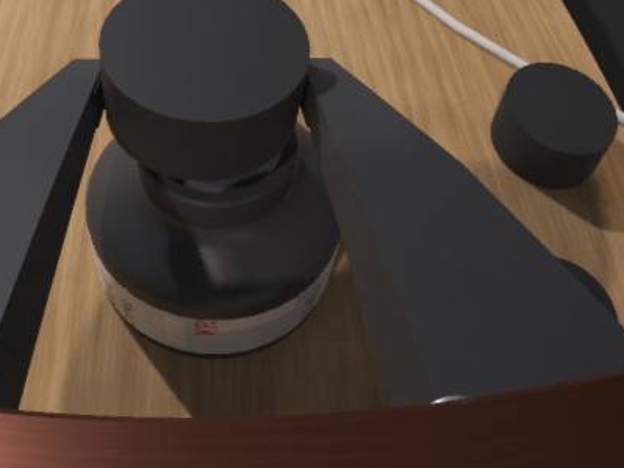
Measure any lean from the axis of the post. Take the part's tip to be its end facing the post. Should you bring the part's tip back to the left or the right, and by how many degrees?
The right, 2.3°
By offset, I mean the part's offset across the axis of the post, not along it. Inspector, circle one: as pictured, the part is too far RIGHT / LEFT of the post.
Left
